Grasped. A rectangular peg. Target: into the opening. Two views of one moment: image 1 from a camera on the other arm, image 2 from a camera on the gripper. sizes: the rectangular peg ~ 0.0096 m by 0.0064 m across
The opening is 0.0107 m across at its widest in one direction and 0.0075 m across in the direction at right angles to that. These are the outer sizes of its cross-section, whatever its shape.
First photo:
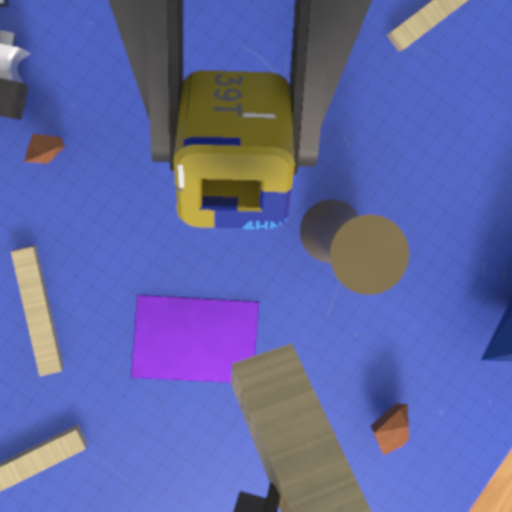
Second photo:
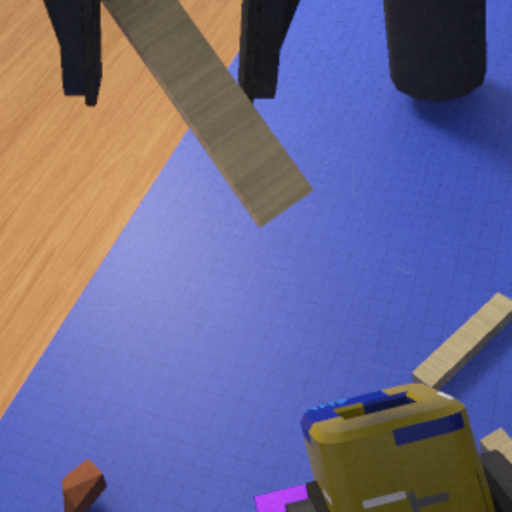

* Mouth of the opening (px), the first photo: (230,195)
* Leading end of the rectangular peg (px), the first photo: (261,363)
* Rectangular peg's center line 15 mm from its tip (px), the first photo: (302,459)
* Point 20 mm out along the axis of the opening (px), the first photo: (227,290)
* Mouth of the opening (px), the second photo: (377,404)
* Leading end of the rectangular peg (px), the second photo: (286,209)
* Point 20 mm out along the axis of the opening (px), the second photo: (341,267)
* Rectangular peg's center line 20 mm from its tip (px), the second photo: (213,106)
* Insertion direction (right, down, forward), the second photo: [0.22, 0.95, -0.21]
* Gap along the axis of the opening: 30.3 mm
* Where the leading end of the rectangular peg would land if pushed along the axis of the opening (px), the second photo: (336,409)
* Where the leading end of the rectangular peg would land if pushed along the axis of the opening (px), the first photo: (259,209)
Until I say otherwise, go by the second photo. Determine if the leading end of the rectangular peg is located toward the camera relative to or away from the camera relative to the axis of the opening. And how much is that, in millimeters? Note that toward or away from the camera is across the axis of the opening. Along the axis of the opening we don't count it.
Away, 2.7 mm
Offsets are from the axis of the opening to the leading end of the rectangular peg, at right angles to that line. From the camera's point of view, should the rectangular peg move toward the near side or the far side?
Toward the near side.
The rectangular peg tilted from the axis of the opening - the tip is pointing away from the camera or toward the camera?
Away
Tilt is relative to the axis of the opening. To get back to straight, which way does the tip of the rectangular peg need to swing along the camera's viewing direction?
Toward the camera
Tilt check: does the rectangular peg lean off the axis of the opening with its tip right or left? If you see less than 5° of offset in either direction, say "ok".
Right
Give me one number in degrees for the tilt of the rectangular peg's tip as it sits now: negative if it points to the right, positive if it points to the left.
-21°
